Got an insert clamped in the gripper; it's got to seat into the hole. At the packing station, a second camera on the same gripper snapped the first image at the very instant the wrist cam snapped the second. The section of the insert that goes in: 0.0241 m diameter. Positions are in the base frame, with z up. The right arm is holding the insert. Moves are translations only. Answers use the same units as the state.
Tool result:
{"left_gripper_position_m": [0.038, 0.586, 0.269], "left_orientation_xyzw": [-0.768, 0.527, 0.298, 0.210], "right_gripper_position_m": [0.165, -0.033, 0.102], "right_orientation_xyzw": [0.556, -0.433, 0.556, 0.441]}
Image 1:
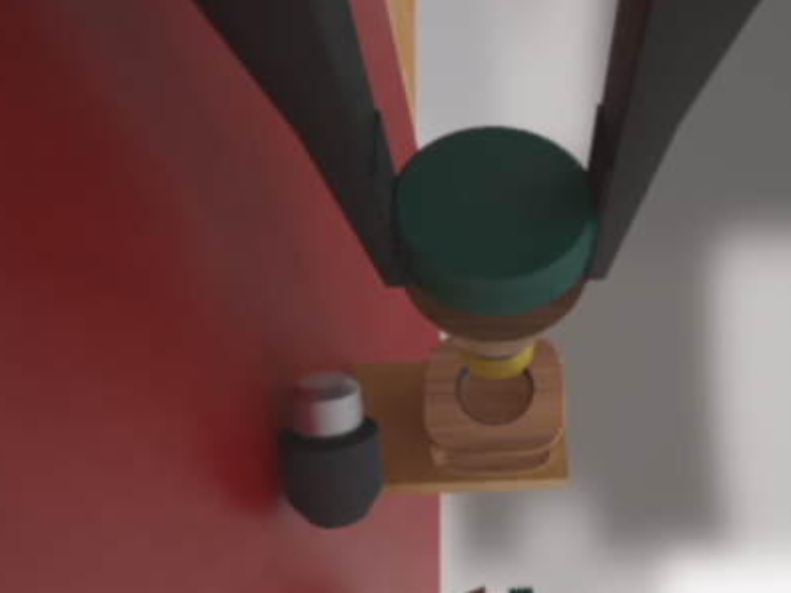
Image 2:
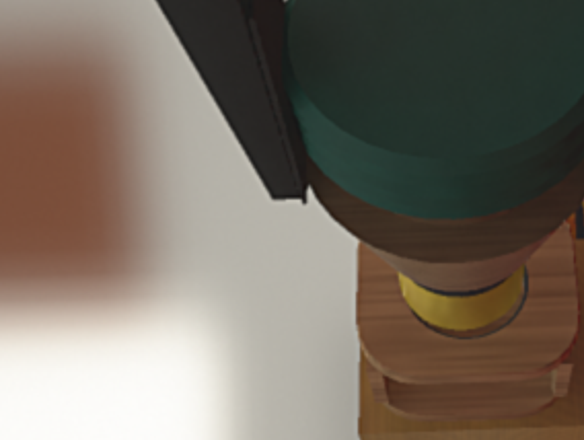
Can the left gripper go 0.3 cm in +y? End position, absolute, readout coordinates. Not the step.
[0.038, 0.589, 0.269]
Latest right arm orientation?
[0.556, -0.433, 0.556, 0.441]
